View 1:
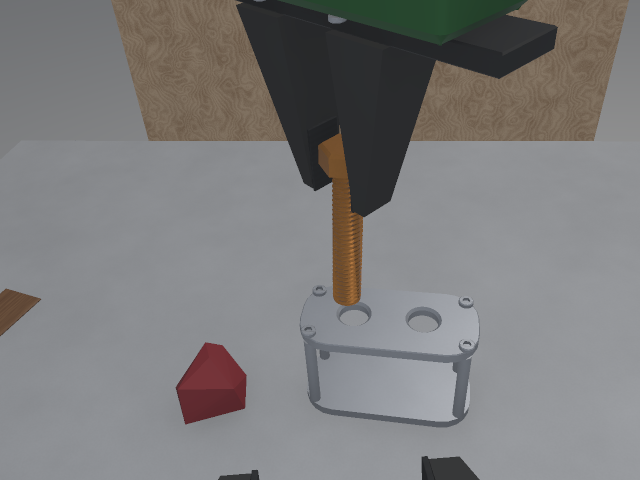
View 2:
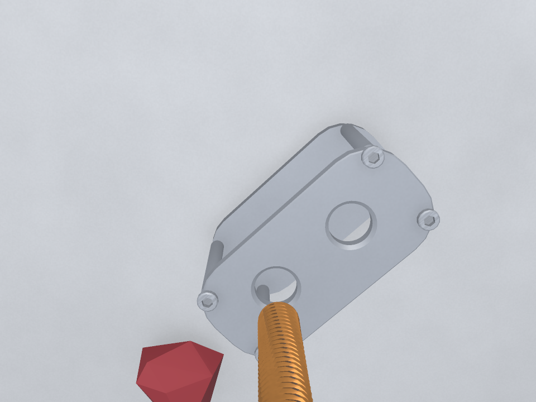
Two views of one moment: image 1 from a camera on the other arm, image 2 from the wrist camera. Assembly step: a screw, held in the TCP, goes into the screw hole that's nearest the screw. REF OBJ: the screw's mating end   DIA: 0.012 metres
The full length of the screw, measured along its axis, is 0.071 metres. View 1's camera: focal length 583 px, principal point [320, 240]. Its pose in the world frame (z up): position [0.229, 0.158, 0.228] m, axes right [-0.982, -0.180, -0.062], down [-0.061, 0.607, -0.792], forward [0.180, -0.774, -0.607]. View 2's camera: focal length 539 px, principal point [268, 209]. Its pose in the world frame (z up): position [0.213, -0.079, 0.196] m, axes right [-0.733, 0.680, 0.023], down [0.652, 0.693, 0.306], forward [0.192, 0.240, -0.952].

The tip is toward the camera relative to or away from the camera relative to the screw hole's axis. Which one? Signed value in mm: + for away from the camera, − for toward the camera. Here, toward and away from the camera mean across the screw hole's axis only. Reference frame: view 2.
3.7
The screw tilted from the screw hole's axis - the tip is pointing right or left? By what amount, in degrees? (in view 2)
0°
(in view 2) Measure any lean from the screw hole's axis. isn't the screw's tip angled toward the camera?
no
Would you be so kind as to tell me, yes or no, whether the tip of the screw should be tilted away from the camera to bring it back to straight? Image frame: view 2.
No
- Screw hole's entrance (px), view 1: [354, 313]
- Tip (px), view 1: [346, 297]
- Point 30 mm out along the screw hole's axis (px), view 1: [352, 260]
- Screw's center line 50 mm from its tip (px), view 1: [347, 194]
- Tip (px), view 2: [278, 319]
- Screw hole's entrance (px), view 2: [276, 289]
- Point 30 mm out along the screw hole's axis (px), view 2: [280, 342]
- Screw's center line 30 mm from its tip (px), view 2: [283, 378]
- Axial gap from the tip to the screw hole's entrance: 12.0 mm
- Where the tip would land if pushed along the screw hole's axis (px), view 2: [276, 300]
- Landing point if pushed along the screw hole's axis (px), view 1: [347, 317]
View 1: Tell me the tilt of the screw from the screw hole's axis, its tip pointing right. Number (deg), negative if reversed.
-2
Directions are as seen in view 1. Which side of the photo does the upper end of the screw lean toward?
The right.
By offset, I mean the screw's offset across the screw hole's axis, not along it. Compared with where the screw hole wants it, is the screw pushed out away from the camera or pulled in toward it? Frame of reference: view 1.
Pulled in
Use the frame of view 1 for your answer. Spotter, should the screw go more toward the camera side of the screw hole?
No
